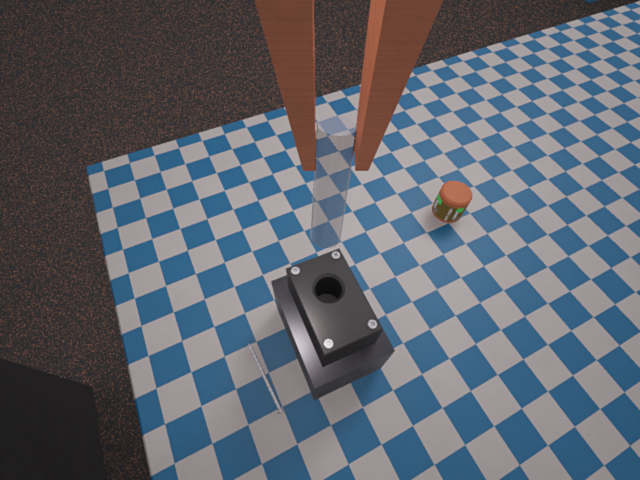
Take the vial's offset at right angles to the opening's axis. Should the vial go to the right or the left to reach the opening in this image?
The right

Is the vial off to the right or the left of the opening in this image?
The left

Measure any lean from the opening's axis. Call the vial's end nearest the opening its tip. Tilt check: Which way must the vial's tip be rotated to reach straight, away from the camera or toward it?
The tip must be rotated 12° away from the camera.

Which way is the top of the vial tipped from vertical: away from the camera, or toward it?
away

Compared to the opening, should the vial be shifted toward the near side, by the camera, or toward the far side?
Toward the near side, 12 mm.
